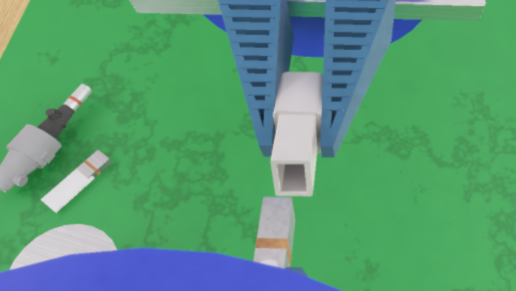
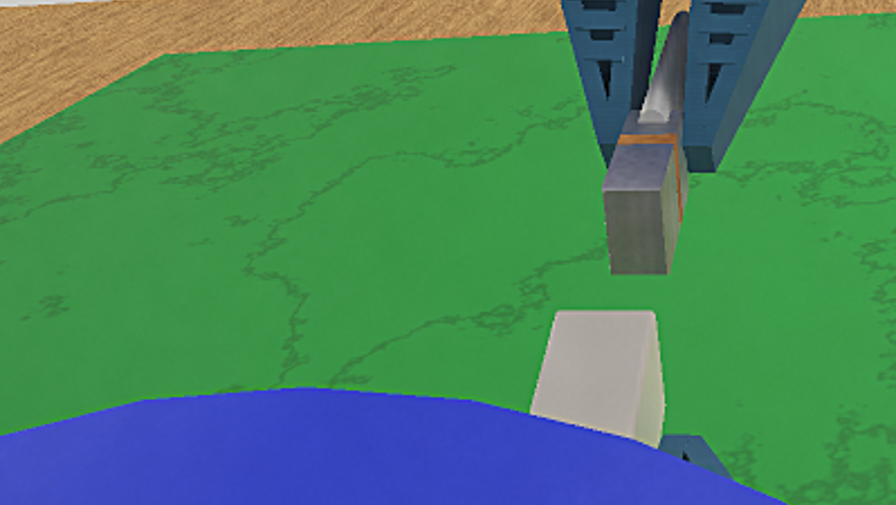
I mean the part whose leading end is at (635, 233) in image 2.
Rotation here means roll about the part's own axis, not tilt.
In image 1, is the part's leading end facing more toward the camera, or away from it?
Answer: away
